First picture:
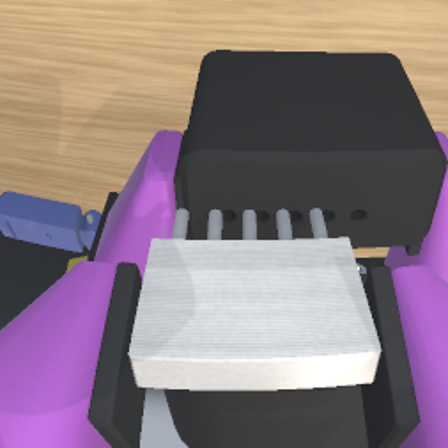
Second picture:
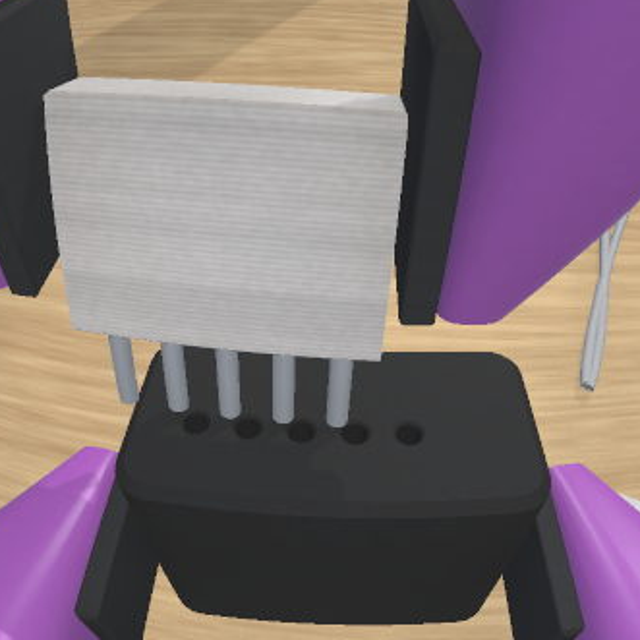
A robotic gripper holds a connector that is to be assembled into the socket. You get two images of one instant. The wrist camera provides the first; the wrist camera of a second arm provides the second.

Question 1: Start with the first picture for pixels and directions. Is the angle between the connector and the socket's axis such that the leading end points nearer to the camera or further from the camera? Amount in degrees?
further, 8°
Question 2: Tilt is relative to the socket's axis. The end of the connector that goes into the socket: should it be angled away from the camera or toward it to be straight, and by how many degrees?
Toward the camera, 8°
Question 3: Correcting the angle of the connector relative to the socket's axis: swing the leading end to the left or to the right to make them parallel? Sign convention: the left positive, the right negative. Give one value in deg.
-2
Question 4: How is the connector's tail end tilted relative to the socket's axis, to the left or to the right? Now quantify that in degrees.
right, 2°
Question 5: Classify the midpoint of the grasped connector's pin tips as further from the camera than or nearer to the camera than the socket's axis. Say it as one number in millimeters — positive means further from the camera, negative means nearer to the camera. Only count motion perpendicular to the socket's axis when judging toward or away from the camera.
-1.5
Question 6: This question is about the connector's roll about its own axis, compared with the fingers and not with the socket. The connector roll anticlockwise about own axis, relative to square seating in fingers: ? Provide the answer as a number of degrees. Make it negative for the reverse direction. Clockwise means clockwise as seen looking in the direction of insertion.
0
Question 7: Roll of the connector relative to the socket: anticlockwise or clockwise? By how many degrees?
0°
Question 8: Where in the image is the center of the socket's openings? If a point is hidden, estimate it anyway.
(293, 217)
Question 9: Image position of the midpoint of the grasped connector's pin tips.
(249, 214)
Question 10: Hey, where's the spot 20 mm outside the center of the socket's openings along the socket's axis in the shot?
(301, 324)
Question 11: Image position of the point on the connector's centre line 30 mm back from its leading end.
(255, 373)
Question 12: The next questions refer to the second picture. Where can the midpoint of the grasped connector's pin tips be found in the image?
(230, 411)
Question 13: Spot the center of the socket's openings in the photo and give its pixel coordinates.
(300, 430)
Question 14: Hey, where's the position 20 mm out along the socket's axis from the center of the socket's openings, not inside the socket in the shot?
(296, 260)
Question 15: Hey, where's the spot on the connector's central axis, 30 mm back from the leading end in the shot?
(223, 95)
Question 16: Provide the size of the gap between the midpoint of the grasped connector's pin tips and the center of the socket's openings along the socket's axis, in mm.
0.6 mm
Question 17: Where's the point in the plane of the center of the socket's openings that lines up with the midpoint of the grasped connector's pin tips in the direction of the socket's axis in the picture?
(230, 415)
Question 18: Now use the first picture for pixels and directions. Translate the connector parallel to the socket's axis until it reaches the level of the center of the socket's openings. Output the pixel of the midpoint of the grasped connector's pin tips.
(249, 211)
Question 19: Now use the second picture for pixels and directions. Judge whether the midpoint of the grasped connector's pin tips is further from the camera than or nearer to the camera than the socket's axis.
further
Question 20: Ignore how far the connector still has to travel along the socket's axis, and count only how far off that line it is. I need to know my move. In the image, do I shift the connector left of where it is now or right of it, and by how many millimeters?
Right of it, 6.5 mm
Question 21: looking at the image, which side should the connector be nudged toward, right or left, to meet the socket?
right
